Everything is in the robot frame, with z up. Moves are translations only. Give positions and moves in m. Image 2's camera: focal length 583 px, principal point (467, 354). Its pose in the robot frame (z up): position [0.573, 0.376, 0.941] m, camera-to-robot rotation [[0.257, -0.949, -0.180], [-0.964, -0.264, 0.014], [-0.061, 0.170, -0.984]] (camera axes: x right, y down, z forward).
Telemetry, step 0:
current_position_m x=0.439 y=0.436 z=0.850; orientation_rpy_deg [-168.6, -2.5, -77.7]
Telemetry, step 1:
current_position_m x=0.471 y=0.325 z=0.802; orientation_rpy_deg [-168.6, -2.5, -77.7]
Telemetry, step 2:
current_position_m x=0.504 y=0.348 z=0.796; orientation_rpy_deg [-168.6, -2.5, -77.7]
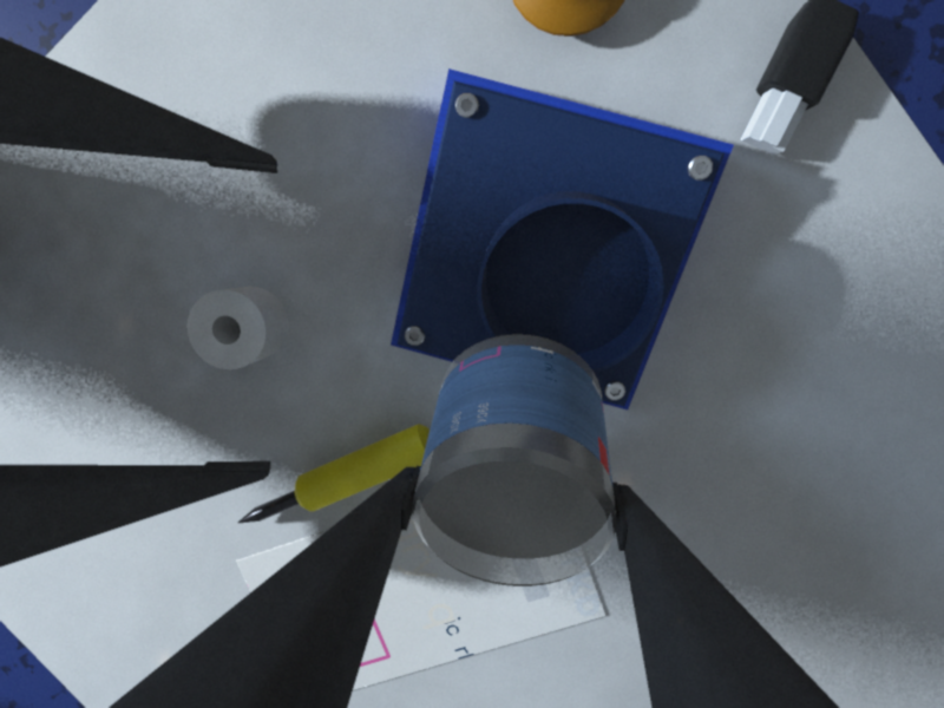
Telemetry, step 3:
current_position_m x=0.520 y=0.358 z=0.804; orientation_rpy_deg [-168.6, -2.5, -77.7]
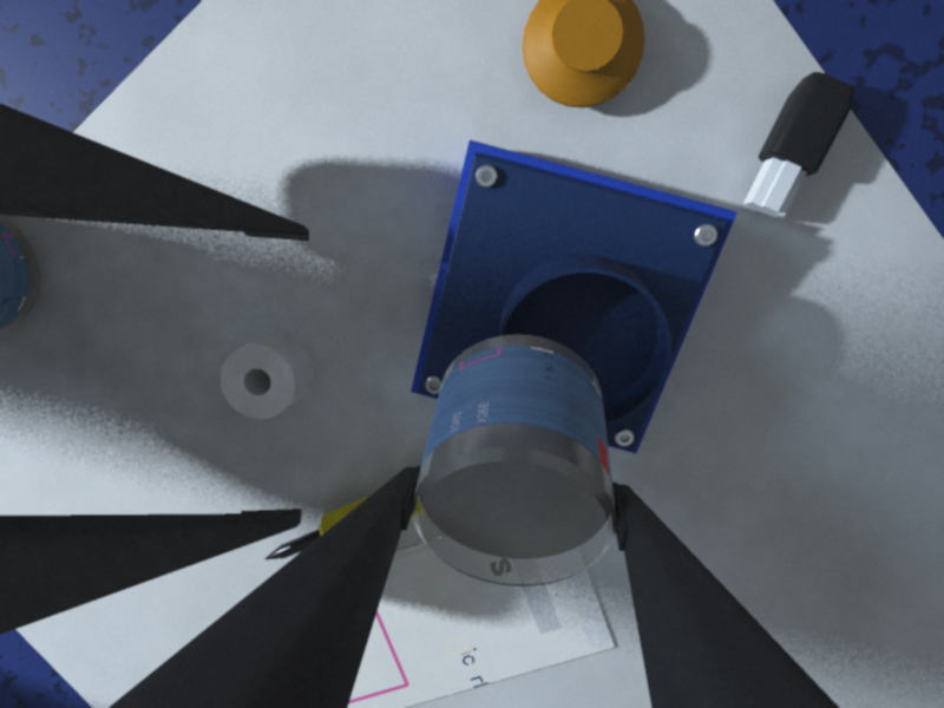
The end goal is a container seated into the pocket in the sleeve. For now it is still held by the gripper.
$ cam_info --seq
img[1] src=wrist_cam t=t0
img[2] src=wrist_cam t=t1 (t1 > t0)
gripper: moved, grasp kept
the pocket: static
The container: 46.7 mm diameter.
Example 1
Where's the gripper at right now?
x=0.520 y=0.358 z=0.804
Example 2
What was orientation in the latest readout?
[-168.6, -2.5, -77.7]
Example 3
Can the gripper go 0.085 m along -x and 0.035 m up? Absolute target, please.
x=0.435 y=0.358 z=0.839
